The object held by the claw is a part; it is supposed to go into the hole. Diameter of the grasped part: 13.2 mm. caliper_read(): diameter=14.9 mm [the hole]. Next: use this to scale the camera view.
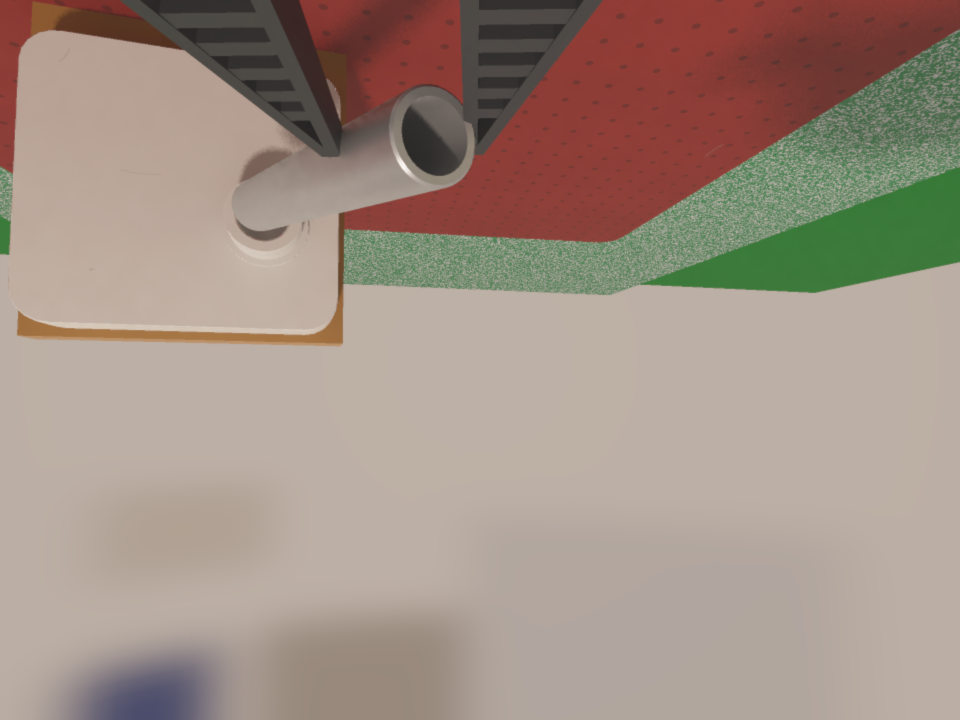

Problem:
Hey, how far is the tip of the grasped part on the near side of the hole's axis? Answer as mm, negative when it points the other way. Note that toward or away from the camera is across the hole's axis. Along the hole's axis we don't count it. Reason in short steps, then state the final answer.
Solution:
Leading end at (258, 205), hole at (263, 214)
Gap along the axis ≈ 19.3 mm
Pushed straight in, it lands at (262, 225)
Its miss has a component of 11.0 px to the near side
Scale that way ≈ 3.39 px/mm
Offset = 11.0 / 3.39 = 3.2 mm
So: 3.2
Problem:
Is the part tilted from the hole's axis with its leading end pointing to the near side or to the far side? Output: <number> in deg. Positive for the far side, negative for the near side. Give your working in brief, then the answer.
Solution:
Leading end at (258, 205)
50 mm back along its center line: (324, 179)
If it were straight, that would be at (238, 119)
The difference has a component of 61.9 px to the near side
At about 5.37 px/mm, that's 61.9 / 5.37 = 11.5 mm
Its back end leans asin(11.5 / 50) = 13° that way, so its leading end points to the far side
So: 13
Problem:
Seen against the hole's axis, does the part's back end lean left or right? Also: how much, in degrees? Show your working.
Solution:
Leading end at (258, 205)
50 mm back along its center line: (324, 179)
If it were straight, that would be at (238, 119)
The difference has a component of 72.1 px right
At about 5.56 px/mm, that's 72.1 / 5.56 = 13.0 mm
Its back end leans asin(13.0 / 50) = 15° that way, so its leading end points left
So: Right, 15 degrees
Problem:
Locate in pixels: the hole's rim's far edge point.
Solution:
(257, 190)
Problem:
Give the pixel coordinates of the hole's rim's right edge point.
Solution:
(289, 211)
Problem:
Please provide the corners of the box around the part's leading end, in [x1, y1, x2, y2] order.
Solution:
[231, 179, 283, 231]
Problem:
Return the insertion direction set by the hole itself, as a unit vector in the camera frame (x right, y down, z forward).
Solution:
[-0.30, 0.05, 0.95]
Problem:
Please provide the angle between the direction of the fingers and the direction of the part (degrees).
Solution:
39 degrees
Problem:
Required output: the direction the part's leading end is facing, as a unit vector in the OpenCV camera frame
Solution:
[-0.57, -0.12, 0.81]
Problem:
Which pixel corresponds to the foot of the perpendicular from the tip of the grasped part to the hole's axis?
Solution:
(258, 193)
